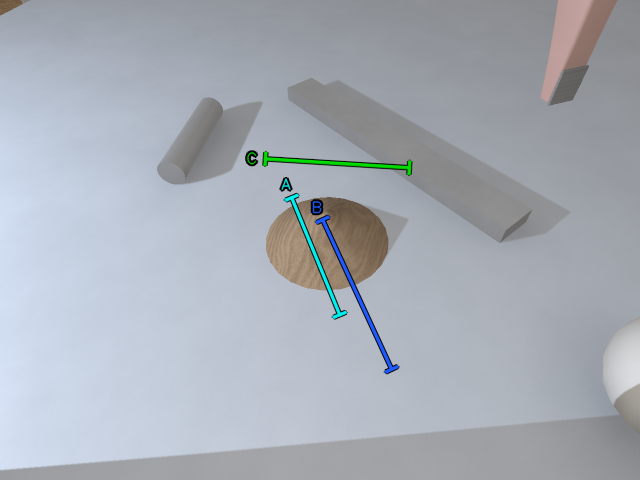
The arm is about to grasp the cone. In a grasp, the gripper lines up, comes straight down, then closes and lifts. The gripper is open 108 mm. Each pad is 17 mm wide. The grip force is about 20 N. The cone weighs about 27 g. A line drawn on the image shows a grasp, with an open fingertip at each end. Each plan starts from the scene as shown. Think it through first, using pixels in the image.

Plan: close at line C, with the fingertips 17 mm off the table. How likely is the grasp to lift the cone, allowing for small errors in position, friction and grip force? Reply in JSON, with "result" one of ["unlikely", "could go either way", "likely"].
Open fingertips: (265, 158) and (409, 167)
Way in: clear.
Between the pads: nothing. They close 39 mm to the side of it.
Answer: {"result": "unlikely"}

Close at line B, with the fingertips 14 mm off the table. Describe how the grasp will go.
Open fingertips: (322, 219) and (391, 369)
Way in: a finger hits the cone at (324, 210).
Answer: A finger hits the cone on the way in.
